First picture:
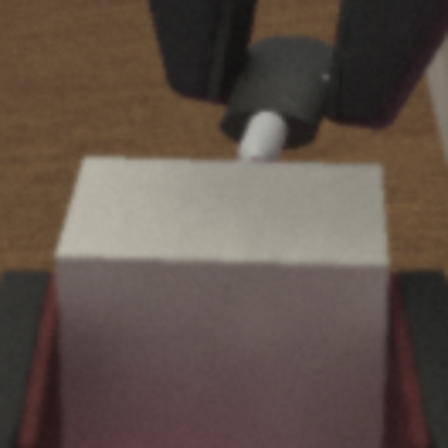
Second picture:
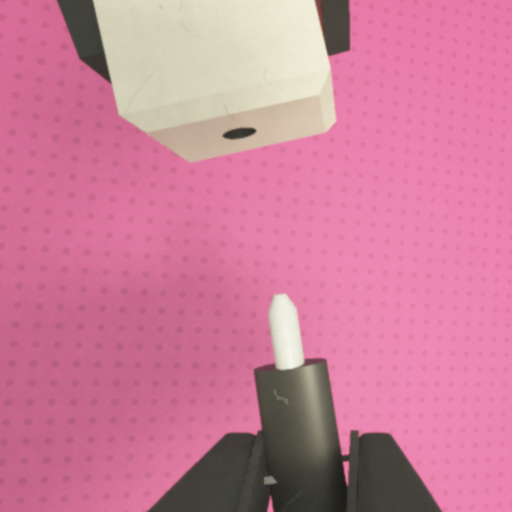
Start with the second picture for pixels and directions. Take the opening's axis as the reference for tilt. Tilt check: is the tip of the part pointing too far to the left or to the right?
right

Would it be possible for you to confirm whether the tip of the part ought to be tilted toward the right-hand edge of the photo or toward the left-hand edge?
It ought to be tilted toward the left-hand edge.

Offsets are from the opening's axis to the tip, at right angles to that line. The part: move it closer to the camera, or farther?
Closer

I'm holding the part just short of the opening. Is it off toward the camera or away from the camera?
It's off away from the camera.

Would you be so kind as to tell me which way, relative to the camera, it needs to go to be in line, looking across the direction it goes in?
Toward the camera

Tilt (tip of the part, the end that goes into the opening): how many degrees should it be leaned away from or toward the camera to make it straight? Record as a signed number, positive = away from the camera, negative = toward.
7°

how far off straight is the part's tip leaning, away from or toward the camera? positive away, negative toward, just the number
-7°

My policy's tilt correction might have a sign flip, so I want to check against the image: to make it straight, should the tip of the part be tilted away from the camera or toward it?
The tip should be tilted away from the camera.
